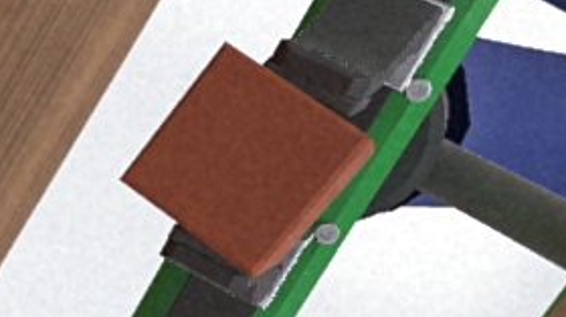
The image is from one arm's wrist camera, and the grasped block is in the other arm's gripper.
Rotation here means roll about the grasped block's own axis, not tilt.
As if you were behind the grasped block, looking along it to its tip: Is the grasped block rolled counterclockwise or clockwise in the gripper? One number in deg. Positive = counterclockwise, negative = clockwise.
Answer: 8
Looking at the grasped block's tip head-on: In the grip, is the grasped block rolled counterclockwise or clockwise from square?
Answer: Clockwise
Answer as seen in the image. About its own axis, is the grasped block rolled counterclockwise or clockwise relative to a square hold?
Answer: Clockwise
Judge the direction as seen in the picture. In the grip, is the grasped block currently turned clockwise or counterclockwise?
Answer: Clockwise
